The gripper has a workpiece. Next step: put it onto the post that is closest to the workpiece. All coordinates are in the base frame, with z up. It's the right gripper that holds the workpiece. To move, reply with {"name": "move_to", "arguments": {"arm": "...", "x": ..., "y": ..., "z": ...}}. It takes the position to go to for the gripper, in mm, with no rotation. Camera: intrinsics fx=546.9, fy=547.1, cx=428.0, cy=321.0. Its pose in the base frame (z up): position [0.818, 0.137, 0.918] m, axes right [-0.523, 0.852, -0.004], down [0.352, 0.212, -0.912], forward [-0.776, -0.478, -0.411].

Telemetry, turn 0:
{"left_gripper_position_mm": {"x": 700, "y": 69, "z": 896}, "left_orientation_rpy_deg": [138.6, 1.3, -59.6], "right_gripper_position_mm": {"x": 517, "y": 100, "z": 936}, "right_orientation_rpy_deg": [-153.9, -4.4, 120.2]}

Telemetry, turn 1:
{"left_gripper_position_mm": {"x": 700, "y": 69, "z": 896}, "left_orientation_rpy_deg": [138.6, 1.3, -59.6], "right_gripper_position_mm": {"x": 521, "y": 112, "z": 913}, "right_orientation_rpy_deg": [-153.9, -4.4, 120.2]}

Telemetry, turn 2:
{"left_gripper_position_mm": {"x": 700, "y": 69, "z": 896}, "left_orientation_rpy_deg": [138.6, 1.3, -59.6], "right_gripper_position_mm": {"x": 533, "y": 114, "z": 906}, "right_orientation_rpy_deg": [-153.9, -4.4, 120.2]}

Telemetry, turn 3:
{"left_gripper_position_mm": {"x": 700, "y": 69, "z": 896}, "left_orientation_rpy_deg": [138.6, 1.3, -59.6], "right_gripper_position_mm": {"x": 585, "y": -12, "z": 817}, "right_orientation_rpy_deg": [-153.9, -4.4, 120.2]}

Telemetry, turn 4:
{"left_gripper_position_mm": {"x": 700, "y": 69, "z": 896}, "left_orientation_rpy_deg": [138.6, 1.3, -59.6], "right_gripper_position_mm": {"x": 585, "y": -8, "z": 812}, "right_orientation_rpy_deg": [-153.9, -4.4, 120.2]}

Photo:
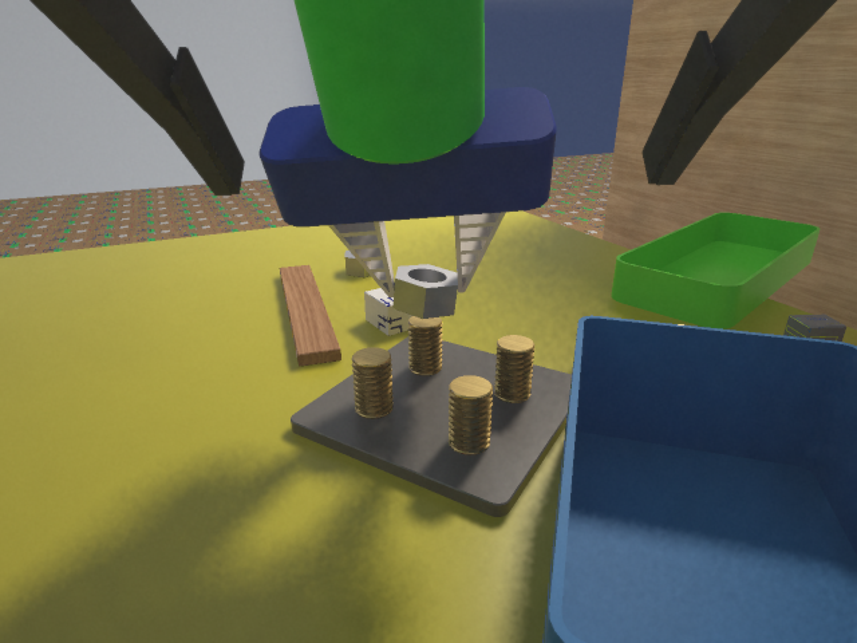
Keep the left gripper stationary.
{"name": "move_to", "arguments": {"arm": "left", "x": 700, "y": 69, "z": 896}}
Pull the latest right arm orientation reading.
[-153.9, -4.4, 120.2]
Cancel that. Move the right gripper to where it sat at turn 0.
{"name": "move_to", "arguments": {"arm": "right", "x": 517, "y": 100, "z": 936}}
